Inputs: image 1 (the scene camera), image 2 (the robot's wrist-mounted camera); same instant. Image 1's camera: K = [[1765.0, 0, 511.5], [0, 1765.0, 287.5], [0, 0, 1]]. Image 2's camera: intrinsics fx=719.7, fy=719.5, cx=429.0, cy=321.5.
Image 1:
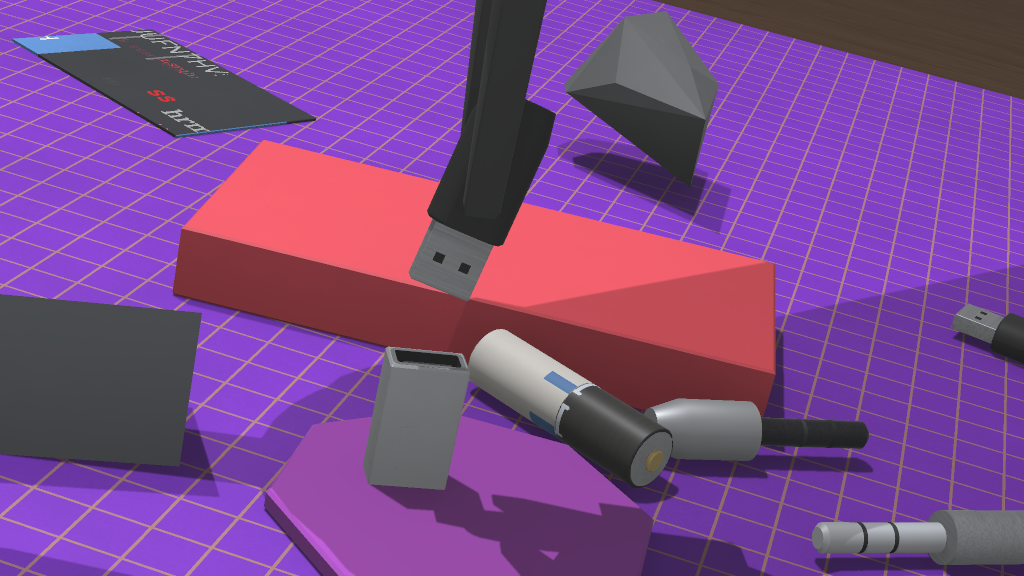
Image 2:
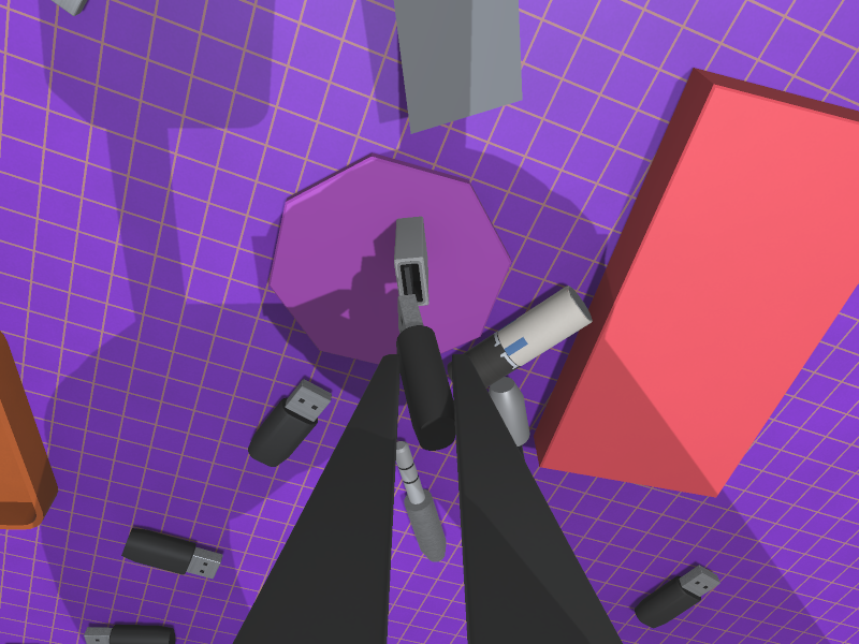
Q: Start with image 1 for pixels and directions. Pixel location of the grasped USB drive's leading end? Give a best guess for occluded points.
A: (437, 287)
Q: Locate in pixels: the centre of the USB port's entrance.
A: (428, 358)
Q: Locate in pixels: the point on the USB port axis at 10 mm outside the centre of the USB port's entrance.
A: (437, 312)
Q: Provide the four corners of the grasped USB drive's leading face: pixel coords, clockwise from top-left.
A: (407, 272), (465, 296), (468, 302), (410, 278)
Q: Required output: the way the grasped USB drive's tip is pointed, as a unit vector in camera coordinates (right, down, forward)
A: [-0.41, 0.90, 0.15]
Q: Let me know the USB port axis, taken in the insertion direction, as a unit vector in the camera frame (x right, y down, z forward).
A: [-0.20, 0.90, 0.39]
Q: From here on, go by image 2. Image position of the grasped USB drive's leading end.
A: (406, 310)
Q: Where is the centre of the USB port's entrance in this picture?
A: (411, 283)
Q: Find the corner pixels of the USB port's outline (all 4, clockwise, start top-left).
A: (399, 264), (418, 263), (423, 301), (405, 303)
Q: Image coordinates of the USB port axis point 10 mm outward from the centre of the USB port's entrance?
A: (411, 302)
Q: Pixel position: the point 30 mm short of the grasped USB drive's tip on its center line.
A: (430, 402)
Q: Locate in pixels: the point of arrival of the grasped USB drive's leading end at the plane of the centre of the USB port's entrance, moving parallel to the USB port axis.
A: (407, 280)
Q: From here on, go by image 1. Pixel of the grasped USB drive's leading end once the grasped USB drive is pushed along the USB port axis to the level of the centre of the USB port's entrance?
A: (422, 360)
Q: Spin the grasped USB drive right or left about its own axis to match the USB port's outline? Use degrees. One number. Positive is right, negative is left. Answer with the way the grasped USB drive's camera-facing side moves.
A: 6
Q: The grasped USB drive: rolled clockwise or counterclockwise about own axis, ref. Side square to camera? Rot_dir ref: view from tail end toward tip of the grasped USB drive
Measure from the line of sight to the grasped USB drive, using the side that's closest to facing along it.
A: counterclockwise
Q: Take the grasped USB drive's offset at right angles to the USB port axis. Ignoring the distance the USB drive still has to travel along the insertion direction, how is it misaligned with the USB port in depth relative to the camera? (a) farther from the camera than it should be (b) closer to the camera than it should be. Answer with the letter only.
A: b
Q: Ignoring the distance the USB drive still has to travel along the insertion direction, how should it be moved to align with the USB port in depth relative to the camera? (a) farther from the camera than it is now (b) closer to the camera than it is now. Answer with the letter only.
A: a
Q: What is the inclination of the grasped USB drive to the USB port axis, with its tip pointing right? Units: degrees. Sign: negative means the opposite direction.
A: -13
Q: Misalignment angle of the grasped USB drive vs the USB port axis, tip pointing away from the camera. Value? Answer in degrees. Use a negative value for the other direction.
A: -14
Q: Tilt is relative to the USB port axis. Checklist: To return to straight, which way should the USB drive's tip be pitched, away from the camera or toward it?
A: The tip should be pitched 14° away from the camera.
